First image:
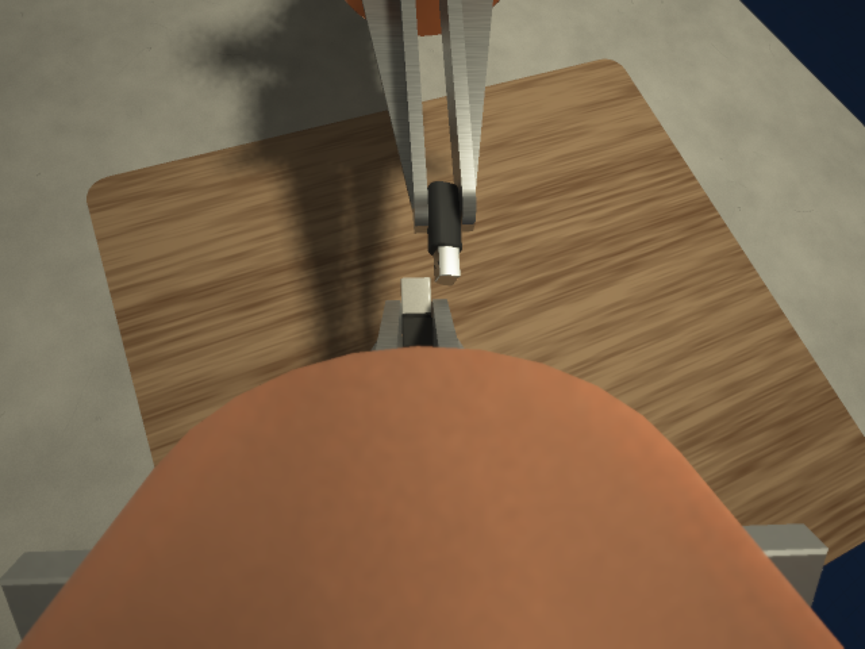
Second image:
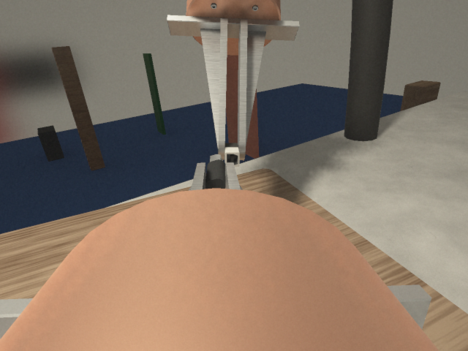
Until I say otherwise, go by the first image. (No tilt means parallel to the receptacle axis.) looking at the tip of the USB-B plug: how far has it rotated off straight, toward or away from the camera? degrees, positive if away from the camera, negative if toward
-5°
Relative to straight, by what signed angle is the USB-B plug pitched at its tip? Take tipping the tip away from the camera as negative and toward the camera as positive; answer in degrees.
+5°
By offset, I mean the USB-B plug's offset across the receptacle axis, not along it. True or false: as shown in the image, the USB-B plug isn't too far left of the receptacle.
True
